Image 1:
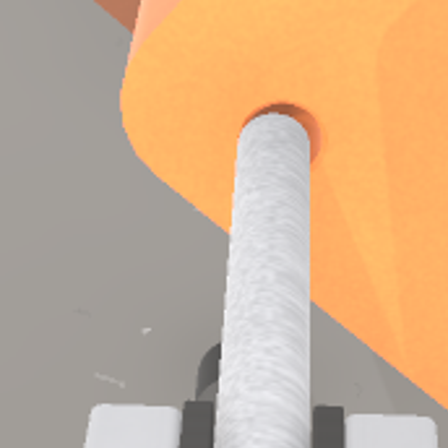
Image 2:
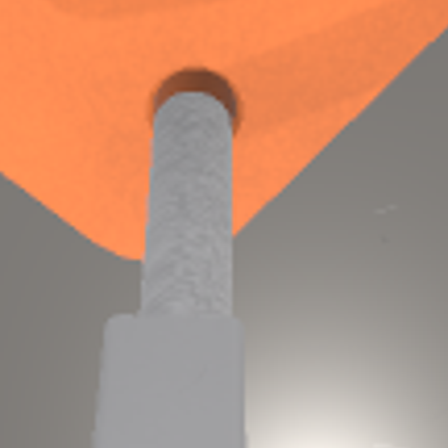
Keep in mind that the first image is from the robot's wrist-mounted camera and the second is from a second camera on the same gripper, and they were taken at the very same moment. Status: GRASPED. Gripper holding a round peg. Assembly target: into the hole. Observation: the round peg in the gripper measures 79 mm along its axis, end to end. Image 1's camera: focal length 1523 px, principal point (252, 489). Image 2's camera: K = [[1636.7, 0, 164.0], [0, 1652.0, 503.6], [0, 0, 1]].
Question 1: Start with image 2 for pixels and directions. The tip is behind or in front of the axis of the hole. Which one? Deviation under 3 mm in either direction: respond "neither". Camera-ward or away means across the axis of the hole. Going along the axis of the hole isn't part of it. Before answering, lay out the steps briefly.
Image 2: tip at (192, 128), hole at (194, 111)
Image 1: tip at (273, 147), hole at (283, 142)
Let g be the gap along the axis, d the offset away from image 2's camera, and s the offset to the right in image 2
s ≈ -0.2 mm
In image 2 it looks 1.6 mm out along the axis: 0.44 g + 0.9 d = 1.6
In image 1 it looks -1.0 mm across the axis (right is positive): -1.0 d - 0.03 s = -1.0
Solving: g = 1.6 mm, d = 1.0 mm
Answer: neither
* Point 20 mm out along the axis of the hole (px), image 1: (280, 236)
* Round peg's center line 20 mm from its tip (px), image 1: (270, 242)
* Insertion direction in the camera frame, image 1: [0.03, -0.64, 0.77]
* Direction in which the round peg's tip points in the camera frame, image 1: [0.03, -0.64, 0.77]
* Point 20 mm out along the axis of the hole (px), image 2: (191, 212)
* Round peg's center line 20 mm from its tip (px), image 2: (188, 231)
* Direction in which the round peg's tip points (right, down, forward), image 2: [0.03, -0.64, 0.77]
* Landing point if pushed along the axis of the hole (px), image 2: (192, 120)
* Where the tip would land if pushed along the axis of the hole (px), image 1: (274, 139)

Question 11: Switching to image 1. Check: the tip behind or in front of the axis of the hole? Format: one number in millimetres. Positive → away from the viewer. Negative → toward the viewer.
-0.2

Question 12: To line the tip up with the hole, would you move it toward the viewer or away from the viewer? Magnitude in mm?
0.2 mm away
